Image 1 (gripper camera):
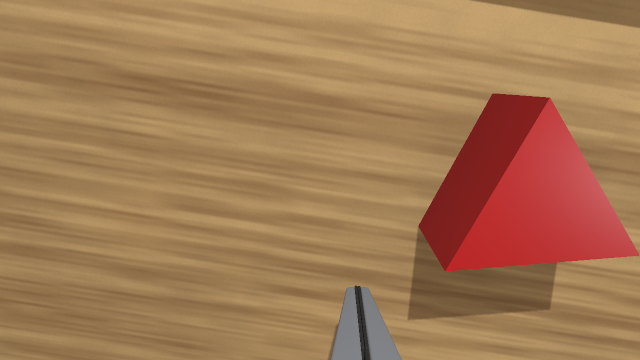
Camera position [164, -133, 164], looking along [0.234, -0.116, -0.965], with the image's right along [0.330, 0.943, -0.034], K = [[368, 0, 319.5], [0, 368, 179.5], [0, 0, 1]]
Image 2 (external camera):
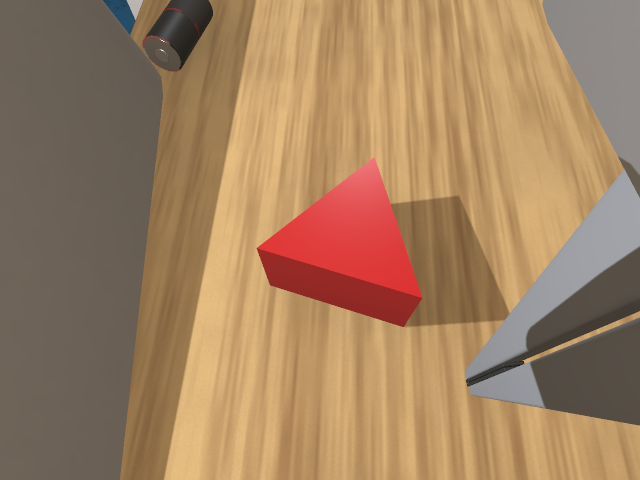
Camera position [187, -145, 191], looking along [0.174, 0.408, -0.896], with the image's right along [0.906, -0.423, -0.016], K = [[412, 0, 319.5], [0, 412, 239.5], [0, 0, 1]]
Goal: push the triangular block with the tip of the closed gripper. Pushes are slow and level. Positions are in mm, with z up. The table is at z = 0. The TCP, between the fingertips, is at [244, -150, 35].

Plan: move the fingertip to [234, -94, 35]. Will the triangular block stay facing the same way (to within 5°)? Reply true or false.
false

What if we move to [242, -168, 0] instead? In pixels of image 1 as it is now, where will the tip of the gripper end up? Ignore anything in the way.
[315, 260]

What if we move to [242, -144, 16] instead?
[366, 261]

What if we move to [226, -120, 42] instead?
[422, 239]

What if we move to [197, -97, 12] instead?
[441, 129]
